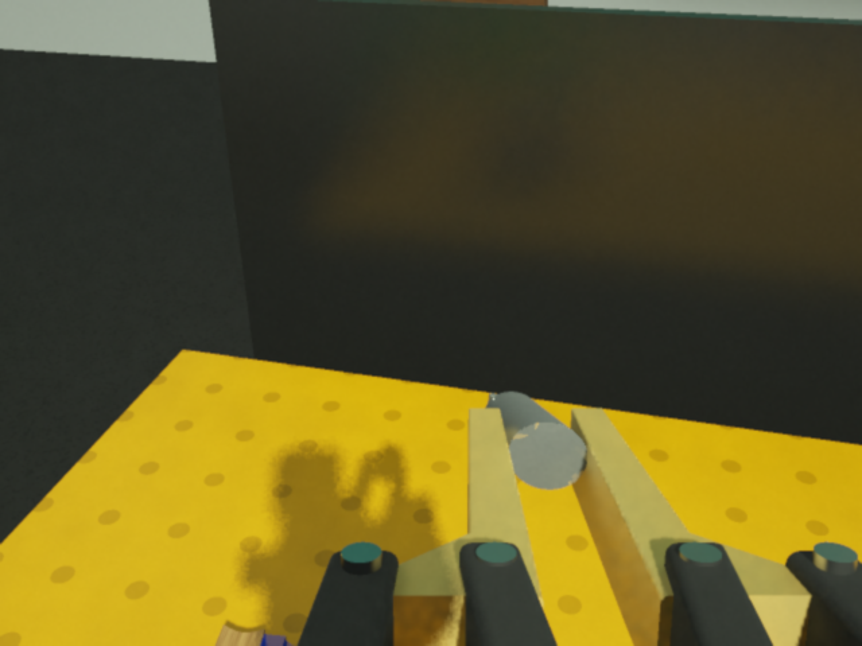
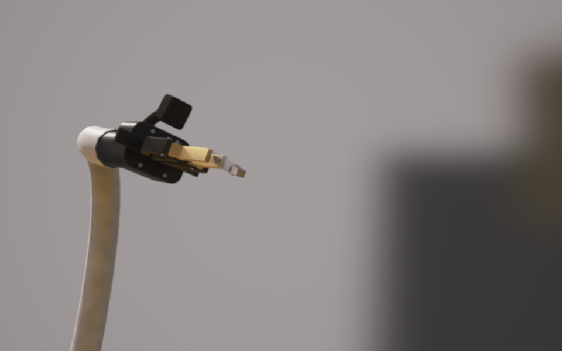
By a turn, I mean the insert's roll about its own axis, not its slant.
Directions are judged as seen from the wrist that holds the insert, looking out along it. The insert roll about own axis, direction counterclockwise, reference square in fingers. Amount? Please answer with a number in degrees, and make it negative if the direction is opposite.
-7
